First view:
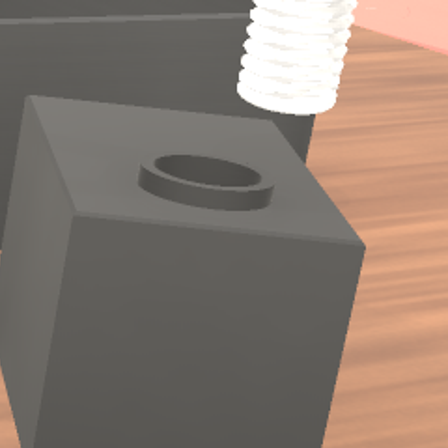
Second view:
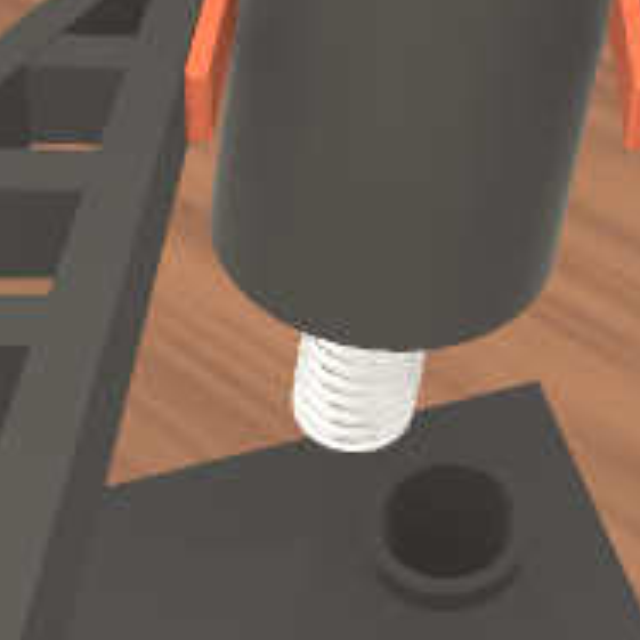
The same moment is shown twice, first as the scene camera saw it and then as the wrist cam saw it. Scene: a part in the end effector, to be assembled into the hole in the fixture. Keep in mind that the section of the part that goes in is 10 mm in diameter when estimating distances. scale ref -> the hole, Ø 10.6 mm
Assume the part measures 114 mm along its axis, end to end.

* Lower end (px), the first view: [285, 97]
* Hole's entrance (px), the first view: [207, 170]
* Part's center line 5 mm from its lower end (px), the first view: [294, 49]
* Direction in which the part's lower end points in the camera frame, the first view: [-0.06, 0.87, 0.49]
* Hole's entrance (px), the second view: [448, 519]
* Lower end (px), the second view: [352, 405]
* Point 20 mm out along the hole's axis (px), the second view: [459, 332]
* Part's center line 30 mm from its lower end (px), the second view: [407, 103]
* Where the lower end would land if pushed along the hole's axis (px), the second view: [351, 463]
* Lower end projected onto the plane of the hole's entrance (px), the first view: [272, 162]

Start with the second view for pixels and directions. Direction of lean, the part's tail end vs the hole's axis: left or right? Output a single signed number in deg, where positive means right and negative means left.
7

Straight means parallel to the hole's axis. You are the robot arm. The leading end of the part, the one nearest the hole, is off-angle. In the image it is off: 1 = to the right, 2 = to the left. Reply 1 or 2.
2

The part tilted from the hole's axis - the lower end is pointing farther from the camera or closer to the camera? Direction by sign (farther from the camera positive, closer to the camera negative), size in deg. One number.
0

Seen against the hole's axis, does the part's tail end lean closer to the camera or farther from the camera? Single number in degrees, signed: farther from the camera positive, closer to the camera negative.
0

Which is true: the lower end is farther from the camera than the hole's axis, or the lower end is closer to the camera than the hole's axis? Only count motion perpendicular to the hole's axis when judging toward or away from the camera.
Farther

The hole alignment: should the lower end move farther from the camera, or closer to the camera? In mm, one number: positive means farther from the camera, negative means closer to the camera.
-5.4
